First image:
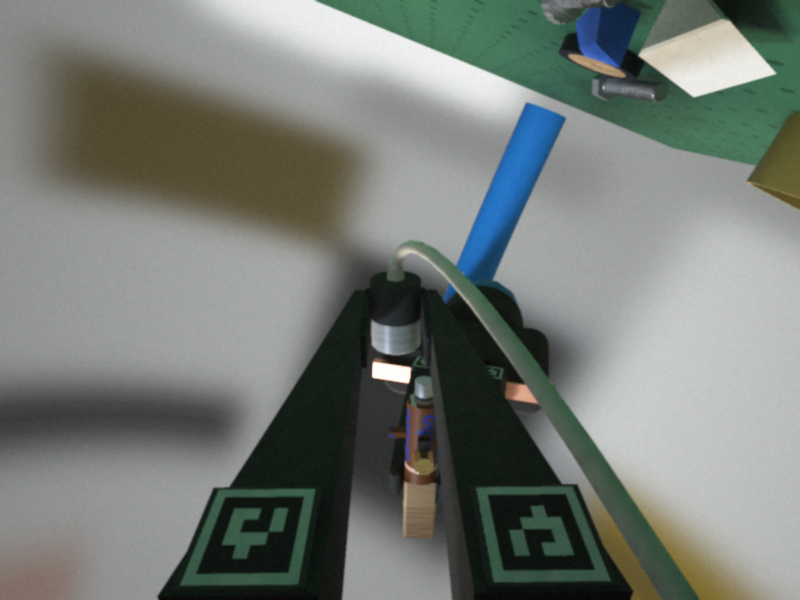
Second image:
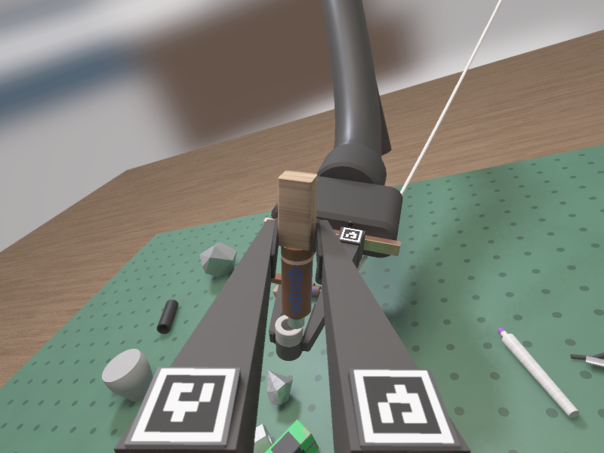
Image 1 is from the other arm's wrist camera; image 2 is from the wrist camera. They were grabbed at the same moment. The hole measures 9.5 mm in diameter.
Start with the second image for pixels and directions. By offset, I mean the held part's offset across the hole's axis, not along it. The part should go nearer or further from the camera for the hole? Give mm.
Further, 26.9 mm.
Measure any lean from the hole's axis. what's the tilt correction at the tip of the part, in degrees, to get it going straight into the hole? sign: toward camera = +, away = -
-5°
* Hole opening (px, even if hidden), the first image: (396, 343)
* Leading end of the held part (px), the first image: (425, 380)
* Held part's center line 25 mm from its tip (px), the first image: (422, 432)
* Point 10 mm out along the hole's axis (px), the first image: (396, 368)
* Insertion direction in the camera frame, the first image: [0.00, -0.93, -0.38]
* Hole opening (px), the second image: (289, 324)
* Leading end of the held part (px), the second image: (296, 323)
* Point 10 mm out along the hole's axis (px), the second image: (289, 312)
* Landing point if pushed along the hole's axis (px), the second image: (295, 362)
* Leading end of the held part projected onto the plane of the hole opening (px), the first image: (426, 314)
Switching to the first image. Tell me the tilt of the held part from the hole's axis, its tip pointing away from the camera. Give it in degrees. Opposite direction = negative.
5
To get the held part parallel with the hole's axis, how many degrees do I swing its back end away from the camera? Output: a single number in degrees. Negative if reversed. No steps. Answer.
5
